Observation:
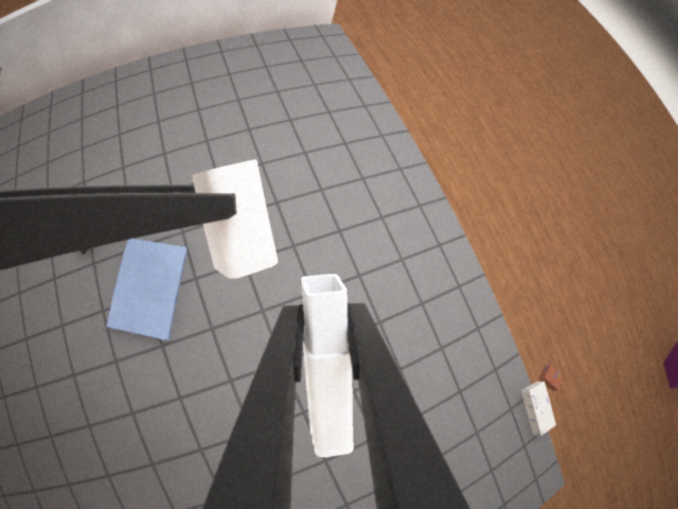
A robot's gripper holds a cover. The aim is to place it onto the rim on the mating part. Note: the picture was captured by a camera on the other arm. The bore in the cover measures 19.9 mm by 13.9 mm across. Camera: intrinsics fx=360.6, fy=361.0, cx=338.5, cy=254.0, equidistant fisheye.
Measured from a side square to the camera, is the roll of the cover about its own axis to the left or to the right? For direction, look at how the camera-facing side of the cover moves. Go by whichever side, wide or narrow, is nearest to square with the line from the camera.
right

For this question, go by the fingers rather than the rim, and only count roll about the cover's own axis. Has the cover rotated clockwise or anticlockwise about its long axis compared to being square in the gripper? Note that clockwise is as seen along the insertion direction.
anticlockwise

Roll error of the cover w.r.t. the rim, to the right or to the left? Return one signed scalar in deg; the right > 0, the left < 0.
23

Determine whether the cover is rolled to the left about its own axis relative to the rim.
no

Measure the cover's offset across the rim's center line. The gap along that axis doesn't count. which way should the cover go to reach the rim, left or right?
right

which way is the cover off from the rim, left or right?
left

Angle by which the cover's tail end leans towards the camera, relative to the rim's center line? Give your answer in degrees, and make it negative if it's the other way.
0

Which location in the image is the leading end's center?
(244,265)

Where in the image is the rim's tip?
(322,284)

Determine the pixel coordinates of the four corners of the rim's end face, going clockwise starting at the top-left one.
(301,277), (336,274), (347,291), (307,295)

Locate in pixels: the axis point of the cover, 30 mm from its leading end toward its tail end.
(224,179)

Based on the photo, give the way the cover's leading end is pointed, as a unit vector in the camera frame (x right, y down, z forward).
[0.17, 0.94, 0.28]

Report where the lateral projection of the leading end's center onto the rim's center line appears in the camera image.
(321,262)

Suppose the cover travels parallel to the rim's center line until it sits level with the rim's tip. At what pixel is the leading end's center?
(247,287)

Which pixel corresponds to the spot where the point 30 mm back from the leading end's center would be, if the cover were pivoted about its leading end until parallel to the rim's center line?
(237,177)
